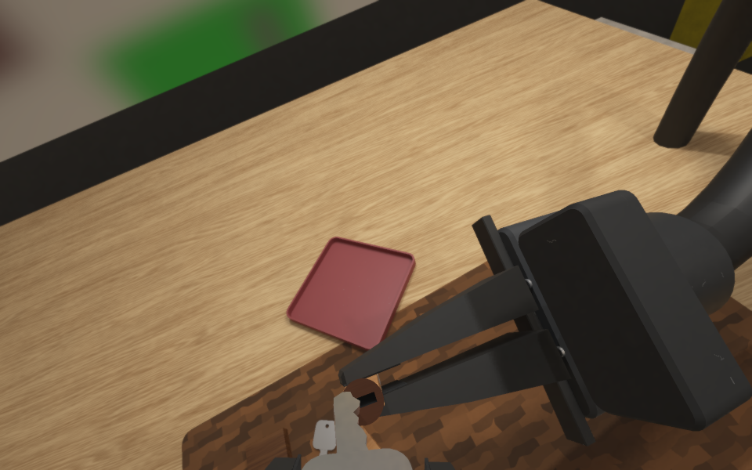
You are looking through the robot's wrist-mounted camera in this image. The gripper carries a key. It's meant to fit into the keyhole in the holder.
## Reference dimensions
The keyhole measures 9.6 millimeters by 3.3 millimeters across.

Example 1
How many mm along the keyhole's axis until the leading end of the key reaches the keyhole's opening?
Can't tell exactly from nearly end-on: about 0 to 5 mm. A side view would help.
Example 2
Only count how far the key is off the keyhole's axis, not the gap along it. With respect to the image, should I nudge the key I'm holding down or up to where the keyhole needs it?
down
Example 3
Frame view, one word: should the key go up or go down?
down
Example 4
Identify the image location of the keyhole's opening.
[362, 401]
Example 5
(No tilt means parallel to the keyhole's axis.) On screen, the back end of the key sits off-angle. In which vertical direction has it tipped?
Down
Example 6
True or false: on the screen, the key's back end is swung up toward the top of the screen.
False
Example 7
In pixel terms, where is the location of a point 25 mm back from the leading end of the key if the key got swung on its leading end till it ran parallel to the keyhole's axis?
[339, 413]
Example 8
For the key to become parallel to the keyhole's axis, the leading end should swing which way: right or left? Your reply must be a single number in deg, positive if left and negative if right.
-9
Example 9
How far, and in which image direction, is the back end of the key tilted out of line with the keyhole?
9° to the right
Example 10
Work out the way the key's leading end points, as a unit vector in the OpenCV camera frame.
[-0.17, -0.11, 0.98]
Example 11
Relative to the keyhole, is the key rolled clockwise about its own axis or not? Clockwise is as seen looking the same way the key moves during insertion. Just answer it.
Yes
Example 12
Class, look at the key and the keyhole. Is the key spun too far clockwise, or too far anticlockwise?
clockwise
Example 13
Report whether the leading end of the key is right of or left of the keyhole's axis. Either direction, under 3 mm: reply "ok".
Left
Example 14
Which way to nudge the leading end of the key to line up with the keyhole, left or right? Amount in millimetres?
Right, 5.6 mm
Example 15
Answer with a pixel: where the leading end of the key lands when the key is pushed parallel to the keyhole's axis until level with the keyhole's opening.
[346, 394]
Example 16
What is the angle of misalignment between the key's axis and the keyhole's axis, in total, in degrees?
24 degrees
